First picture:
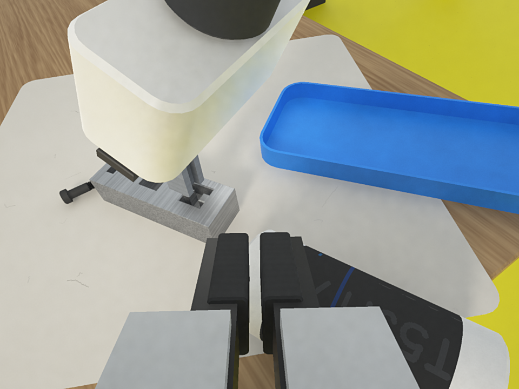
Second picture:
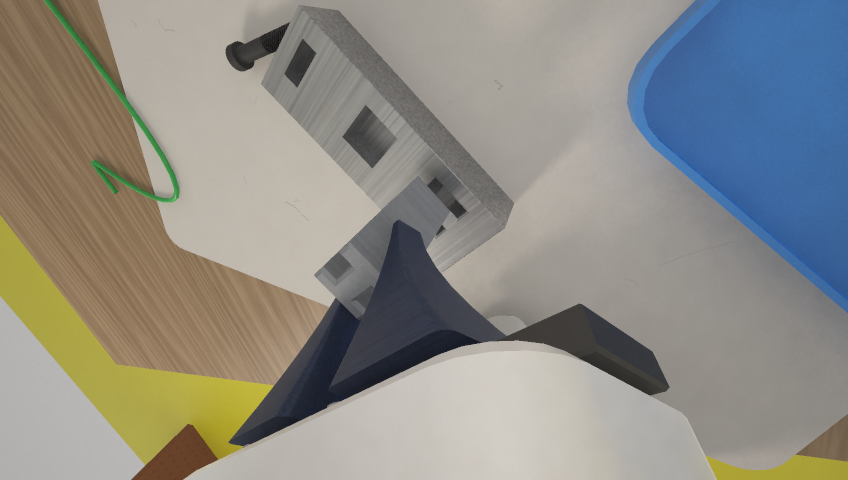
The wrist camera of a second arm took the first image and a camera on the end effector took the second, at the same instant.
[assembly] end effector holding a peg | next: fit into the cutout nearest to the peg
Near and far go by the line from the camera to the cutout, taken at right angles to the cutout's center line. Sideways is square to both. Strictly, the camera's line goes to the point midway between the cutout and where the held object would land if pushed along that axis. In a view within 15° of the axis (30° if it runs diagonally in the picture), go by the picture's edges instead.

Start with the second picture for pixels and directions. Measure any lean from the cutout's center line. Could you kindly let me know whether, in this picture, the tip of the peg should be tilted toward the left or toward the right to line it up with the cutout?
The tip should be tilted toward the right.
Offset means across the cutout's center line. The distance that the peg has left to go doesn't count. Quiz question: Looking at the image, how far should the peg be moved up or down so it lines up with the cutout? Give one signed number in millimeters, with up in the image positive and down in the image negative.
-4 mm
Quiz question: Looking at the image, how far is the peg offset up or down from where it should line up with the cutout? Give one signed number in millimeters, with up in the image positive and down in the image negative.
+4 mm
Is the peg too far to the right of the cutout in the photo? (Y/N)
N
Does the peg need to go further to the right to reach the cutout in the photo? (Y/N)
Y
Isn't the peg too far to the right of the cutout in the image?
No
